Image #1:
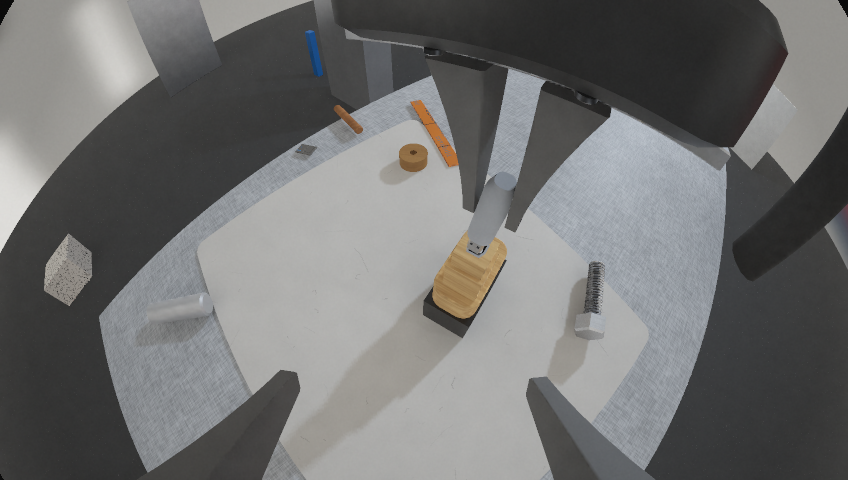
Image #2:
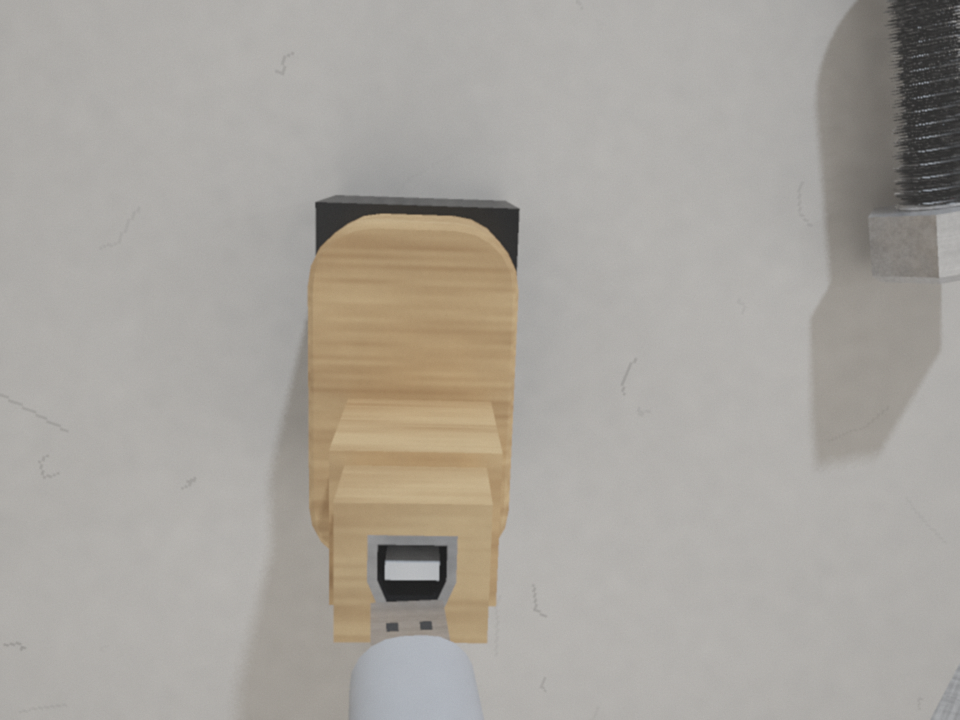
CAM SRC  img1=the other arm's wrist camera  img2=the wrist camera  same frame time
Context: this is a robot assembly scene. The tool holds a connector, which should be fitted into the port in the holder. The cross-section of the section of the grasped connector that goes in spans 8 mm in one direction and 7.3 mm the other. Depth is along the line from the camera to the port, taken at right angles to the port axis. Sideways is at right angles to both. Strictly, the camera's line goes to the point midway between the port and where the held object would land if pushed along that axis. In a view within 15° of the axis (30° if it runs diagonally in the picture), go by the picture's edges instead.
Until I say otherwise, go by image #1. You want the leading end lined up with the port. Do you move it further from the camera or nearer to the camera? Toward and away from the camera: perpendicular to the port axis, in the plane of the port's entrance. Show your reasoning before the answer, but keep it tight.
Image #1: leading end at (475, 245), port at (476, 247)
Image #2: leading end at (406, 630), port at (411, 574)
Let g be the gap along the axis, d the offset away from image #1's camera, and s the offset to the right in image #1
s ≈ -1.1 mm
In image #1 it looks 0.8 mm out along the axis: 0.53 g + 0.85 d + 0.01 s = 0.8
In image #2 it looks 6.1 mm out along the axis: 0.44 g - 0.87 d - 0.22 s = 6.1
Solving: g = 6.8 mm, d = -3.3 mm
=> further
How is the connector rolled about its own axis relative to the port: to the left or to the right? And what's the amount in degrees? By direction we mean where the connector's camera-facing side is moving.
1° right
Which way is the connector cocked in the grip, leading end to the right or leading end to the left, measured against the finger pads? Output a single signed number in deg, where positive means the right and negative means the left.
-7
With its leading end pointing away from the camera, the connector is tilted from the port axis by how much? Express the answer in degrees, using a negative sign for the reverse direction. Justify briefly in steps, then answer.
Leading end at (475, 245)
30 mm back along its center line: (491, 210)
If it were straight, that would be at (486, 207)
The difference has a component of 1.2 px nearer to the camera
At about 1.92 px/mm, that's 1.2 / 1.92 = 0.6 mm
Its back end leans asin(0.6 / 30) = 1° that way, so its leading end points further from the camera
=> 1
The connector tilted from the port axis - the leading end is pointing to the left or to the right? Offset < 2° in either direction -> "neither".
left
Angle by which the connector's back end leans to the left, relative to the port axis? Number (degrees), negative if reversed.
-4
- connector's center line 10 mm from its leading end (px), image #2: (411, 681)
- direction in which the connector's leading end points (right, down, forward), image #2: [-0.13, -0.22, 0.97]
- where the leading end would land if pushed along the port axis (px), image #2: (408, 601)
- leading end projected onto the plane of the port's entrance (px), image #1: (473, 252)
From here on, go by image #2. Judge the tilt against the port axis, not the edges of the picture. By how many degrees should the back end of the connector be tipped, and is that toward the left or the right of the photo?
5°, toward the left.
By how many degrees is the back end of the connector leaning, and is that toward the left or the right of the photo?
5°, toward the right.
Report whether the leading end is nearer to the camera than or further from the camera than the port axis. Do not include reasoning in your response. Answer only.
further
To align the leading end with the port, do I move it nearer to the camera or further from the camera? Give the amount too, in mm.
3.4 mm nearer
